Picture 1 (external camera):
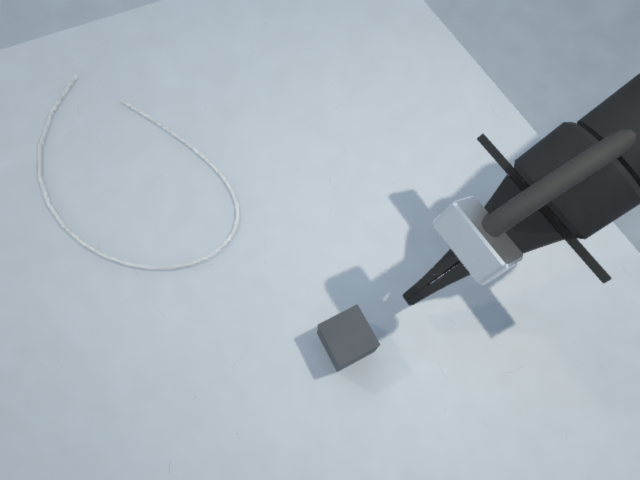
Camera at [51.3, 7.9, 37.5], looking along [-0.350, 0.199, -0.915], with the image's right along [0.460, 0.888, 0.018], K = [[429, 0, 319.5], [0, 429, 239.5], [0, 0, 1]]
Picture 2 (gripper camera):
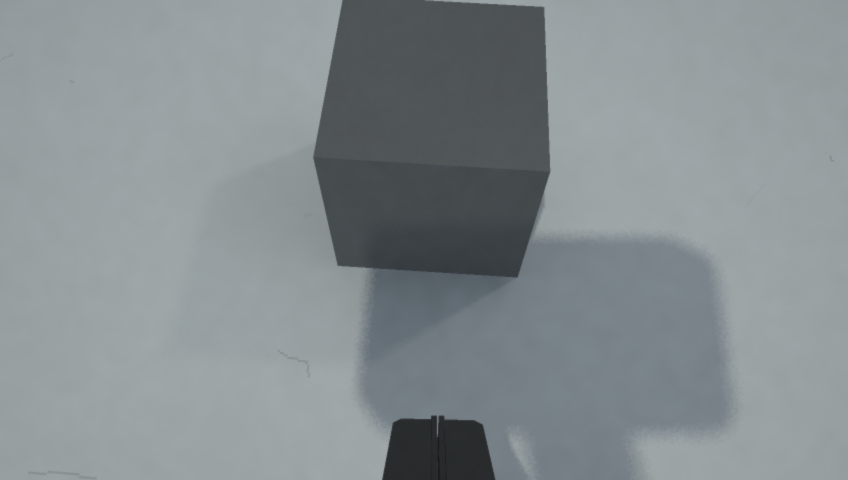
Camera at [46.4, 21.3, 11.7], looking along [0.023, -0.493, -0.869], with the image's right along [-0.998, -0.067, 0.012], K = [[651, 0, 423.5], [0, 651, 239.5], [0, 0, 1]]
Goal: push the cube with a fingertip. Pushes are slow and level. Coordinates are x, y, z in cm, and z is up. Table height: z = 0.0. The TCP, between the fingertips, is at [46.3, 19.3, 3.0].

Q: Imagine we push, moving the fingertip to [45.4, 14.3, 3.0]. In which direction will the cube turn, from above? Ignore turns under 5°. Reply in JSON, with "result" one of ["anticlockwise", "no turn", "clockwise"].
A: {"result": "anticlockwise"}

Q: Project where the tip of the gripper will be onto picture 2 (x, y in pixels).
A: [509, 142]

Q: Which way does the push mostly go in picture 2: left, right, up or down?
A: up

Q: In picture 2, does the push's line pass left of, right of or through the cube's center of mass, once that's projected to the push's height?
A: Right of it

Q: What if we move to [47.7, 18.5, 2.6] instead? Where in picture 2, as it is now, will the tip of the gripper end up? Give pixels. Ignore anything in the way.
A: [343, 381]

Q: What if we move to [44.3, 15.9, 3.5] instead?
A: [580, 210]
